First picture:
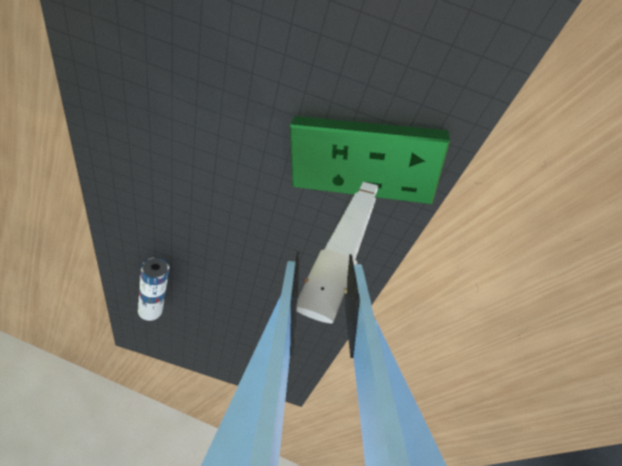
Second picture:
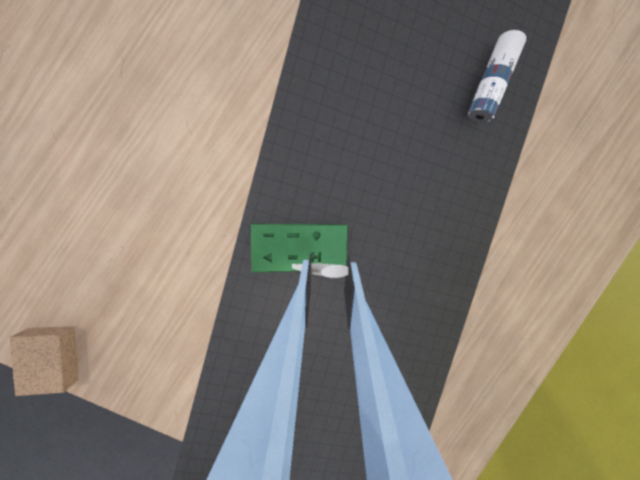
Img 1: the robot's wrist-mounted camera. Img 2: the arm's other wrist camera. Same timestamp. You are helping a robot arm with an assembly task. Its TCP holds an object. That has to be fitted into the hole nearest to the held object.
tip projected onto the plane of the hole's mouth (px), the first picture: [375, 153]
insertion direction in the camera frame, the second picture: [-0.16, -0.11, 0.98]
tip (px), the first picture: [370, 186]
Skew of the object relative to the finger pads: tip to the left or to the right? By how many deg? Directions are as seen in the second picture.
left, 20.4 deg
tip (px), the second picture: [297, 266]
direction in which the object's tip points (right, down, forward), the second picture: [-0.35, 0.06, 0.94]
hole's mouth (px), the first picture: [377, 156]
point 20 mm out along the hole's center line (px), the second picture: [294, 261]
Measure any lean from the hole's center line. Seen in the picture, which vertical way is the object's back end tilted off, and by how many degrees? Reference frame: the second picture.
Up, 9.3°
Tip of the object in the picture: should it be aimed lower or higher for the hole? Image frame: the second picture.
higher
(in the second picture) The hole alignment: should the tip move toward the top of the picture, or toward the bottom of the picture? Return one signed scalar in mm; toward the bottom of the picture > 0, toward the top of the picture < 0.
-1.3
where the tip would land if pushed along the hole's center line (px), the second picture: [294, 258]
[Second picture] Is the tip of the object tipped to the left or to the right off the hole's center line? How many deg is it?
left, 11.1 deg
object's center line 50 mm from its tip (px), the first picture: [332, 271]
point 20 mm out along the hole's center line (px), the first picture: [374, 177]
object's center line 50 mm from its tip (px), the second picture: [321, 269]
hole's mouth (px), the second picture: [292, 257]
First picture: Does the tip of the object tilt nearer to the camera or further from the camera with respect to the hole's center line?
nearer
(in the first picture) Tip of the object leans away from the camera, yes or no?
No
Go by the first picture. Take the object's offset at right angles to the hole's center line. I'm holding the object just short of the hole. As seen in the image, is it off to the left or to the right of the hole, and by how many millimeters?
To the left, 1.1 mm
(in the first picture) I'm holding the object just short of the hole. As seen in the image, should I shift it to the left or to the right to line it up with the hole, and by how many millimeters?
To the right, 1.1 mm
